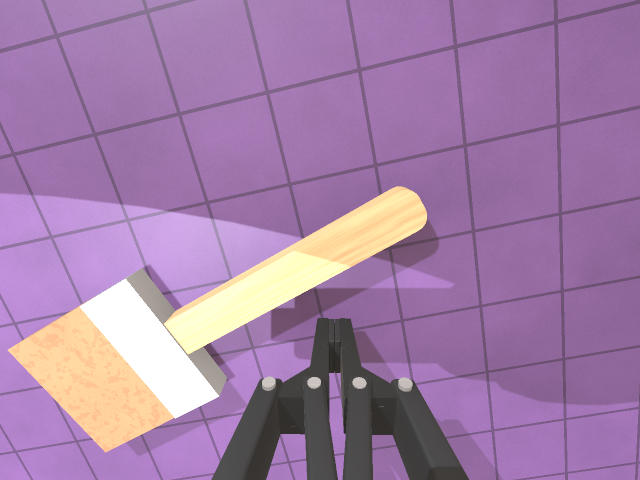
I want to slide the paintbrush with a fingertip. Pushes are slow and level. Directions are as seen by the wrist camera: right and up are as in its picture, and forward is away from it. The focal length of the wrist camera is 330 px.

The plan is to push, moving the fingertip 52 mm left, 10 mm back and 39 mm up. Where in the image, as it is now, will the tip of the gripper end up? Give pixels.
(211, 247)

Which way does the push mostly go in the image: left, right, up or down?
left

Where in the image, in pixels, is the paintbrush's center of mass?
(177, 334)

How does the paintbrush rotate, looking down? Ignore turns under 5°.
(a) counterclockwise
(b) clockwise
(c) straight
a
